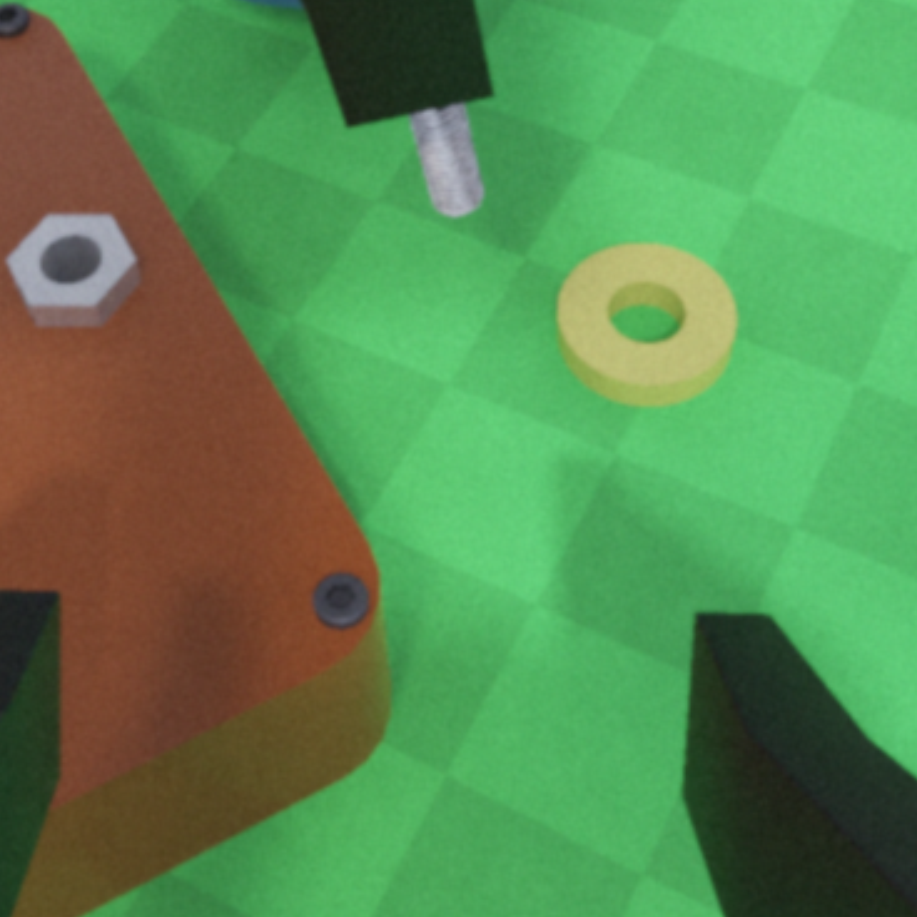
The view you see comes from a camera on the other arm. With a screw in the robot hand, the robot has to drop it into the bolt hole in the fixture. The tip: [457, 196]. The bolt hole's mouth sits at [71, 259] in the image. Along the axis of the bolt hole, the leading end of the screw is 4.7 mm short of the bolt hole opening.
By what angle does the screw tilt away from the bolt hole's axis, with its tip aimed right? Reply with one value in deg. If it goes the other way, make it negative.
8

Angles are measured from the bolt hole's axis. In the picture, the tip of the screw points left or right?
right
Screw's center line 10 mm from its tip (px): [443, 139]
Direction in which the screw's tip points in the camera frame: [0.20, 0.59, 0.78]
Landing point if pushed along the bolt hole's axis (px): [458, 223]
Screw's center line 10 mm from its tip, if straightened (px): [456, 135]
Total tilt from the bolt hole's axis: 8°
